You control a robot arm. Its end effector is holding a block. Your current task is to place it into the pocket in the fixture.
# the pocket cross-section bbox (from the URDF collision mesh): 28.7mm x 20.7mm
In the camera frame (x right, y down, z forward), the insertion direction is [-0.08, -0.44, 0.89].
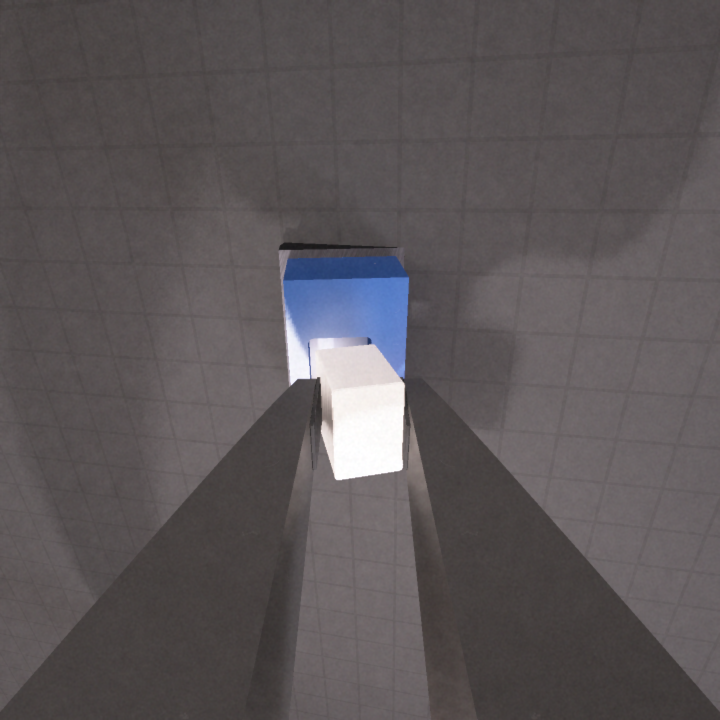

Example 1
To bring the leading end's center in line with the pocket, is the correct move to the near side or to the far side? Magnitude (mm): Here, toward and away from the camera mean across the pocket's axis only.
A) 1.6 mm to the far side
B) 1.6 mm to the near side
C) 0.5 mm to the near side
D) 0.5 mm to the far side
A
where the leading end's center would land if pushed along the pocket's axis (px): (345, 372)
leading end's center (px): (346, 386)
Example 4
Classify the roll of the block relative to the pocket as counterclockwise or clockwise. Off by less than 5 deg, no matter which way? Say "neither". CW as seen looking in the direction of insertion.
neither
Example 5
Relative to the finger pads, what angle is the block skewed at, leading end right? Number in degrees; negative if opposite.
-13
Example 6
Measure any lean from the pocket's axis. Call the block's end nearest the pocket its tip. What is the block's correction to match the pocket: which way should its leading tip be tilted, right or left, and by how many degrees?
Right, 9 degrees
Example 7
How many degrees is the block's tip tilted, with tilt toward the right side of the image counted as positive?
-9°
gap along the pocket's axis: 9.7 mm
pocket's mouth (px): (340, 376)
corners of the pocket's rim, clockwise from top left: (307, 338), (371, 336), (371, 411), (311, 414)
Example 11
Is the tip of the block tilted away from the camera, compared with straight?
Yes
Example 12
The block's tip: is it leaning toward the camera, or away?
away
